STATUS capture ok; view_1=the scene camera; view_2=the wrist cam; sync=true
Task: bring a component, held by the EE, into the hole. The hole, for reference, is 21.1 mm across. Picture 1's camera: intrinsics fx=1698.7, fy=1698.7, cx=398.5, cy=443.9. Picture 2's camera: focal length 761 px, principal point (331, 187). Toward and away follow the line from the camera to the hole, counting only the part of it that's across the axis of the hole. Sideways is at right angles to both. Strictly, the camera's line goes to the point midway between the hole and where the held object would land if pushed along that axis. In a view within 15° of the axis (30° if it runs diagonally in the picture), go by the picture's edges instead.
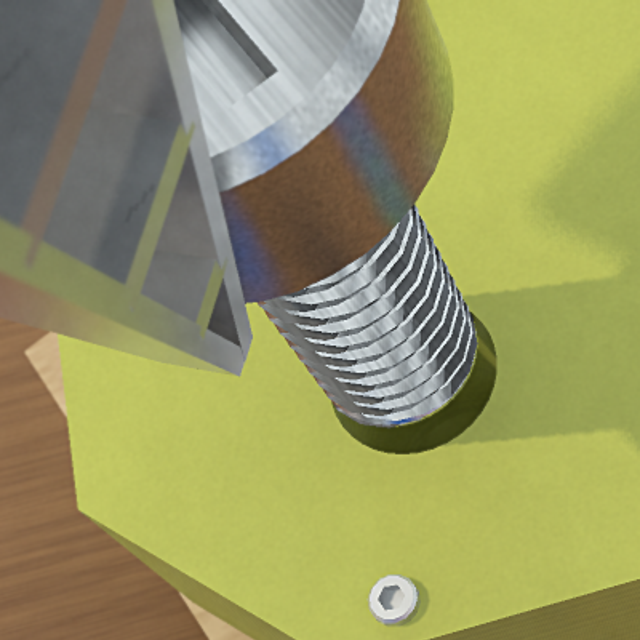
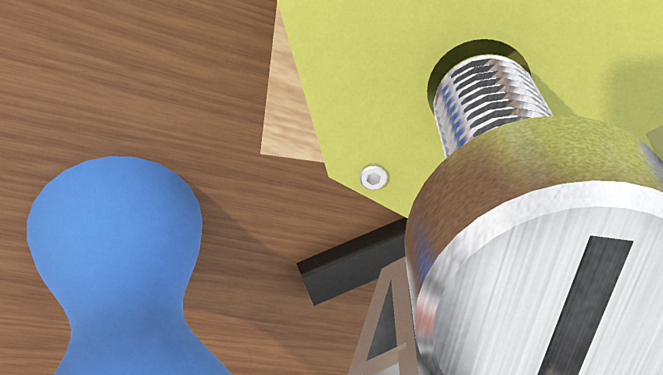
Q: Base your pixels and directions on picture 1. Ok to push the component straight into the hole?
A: Yes. It's lined up and straight, so push it straight in.

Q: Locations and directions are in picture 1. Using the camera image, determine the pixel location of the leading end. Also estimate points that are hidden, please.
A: (399, 354)

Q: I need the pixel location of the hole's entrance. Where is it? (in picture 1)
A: (412, 374)

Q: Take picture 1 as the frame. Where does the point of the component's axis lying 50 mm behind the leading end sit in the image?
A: (250, 115)

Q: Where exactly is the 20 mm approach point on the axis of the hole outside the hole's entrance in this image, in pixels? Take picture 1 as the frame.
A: (363, 296)

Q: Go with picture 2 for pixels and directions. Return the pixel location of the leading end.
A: (483, 100)

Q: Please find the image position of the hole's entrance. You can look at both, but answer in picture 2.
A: (479, 89)

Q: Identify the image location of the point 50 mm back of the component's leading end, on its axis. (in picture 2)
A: (542, 244)

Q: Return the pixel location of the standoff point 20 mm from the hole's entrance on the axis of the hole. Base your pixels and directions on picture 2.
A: (496, 132)

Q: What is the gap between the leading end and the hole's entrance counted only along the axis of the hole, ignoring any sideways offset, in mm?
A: 5.5 mm

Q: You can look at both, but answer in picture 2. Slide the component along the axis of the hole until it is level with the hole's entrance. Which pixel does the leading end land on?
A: (479, 89)

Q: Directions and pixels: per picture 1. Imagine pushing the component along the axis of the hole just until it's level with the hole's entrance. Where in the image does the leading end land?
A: (411, 374)
